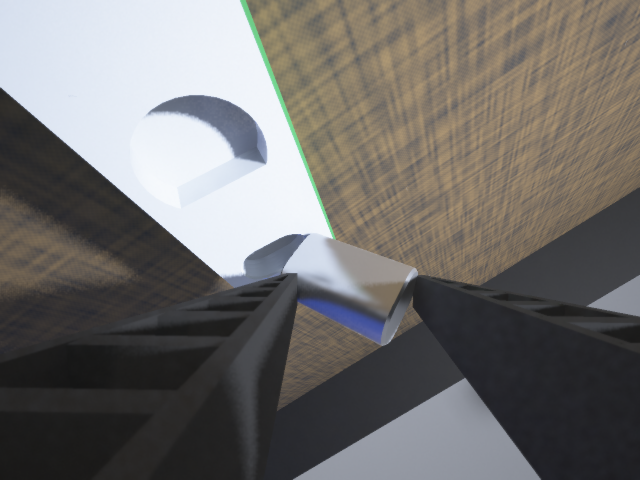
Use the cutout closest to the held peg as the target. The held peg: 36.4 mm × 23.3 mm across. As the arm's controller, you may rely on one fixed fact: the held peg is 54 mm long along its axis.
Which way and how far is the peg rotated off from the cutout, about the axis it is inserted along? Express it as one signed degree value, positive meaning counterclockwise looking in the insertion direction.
-5°
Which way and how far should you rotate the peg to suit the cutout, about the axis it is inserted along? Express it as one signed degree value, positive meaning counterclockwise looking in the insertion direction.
+5°
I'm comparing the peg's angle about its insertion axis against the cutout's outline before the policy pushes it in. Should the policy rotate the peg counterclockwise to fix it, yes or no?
Yes.
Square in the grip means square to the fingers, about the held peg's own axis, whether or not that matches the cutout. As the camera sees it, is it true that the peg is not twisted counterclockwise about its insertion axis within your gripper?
No
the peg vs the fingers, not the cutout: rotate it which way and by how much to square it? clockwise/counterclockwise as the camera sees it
clockwise, 24°
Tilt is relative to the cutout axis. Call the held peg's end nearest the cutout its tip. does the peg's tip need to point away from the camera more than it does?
no
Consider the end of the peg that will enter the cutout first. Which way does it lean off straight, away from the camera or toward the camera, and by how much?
Away from the camera, 6°
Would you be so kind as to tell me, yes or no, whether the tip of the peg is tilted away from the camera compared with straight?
Yes
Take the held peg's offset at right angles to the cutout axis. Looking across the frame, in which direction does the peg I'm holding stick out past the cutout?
To the right.
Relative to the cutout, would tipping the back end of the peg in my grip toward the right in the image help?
No
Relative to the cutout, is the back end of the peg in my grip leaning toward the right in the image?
Yes
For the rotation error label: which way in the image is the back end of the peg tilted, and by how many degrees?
Right, 34°
